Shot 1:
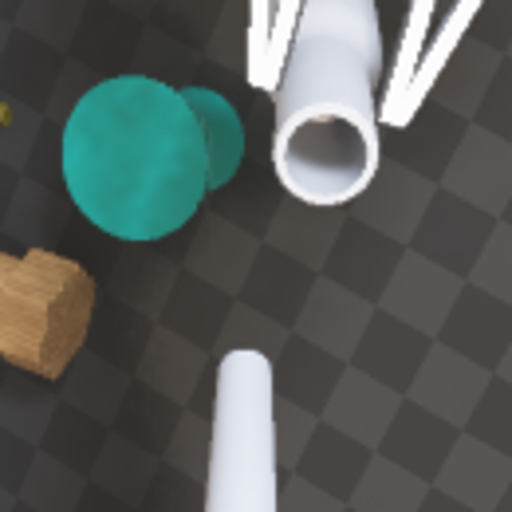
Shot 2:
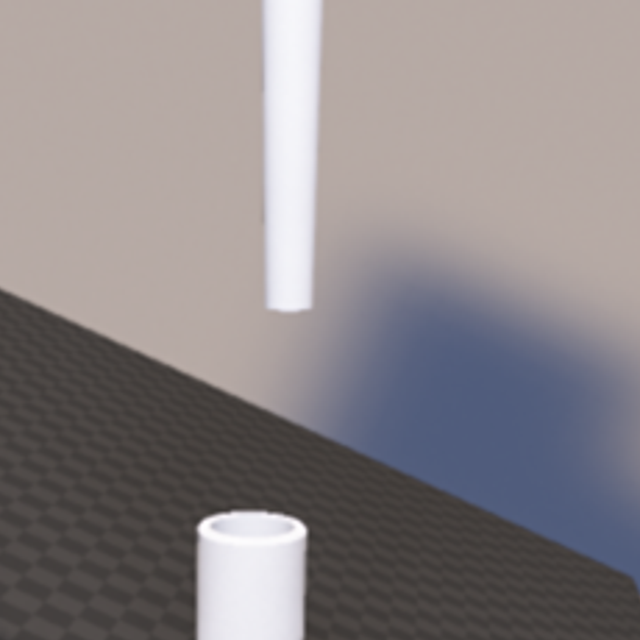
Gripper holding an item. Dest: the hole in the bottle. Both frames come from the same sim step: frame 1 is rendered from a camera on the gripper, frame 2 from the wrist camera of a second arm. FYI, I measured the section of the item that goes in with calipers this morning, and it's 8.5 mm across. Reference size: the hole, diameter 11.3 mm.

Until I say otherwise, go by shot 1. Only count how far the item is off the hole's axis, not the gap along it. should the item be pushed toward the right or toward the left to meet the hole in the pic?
toward the right
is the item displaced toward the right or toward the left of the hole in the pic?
toward the left
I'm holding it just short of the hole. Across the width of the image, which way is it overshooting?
To the left.
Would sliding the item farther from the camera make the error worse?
Yes
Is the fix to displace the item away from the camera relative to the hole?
No
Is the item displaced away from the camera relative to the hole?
Yes
